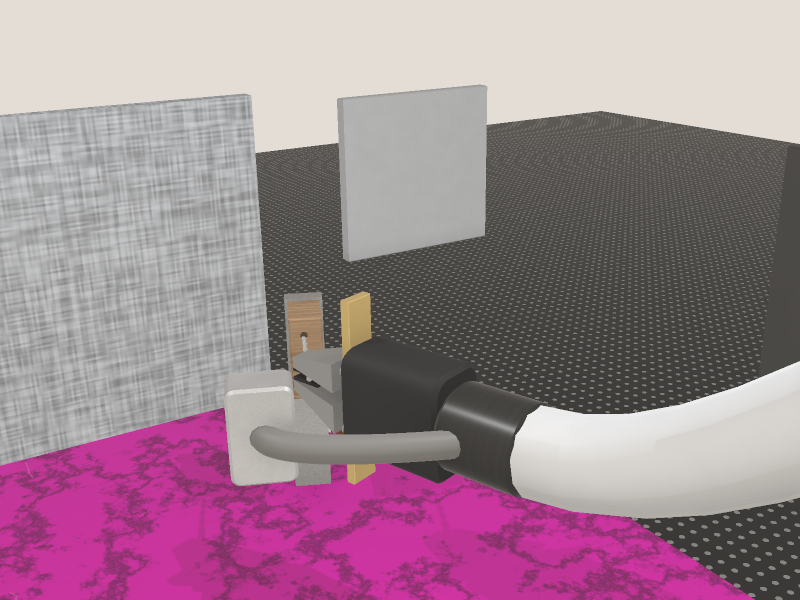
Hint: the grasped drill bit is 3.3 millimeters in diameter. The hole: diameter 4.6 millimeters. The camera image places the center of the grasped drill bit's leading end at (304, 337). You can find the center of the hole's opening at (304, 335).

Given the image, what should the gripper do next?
It's lined up and straight, so push it straight in.
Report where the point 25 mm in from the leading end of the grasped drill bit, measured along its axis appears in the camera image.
(306, 354)
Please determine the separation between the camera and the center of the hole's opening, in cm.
58.5 cm
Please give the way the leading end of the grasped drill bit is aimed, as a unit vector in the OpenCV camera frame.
[-0.15, -0.36, 0.92]
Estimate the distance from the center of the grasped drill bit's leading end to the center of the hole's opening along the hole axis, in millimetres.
4
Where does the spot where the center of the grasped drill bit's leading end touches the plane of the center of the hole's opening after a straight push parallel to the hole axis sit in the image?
(304, 335)
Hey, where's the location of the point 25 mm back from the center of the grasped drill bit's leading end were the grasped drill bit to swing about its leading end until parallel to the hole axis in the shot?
(305, 353)
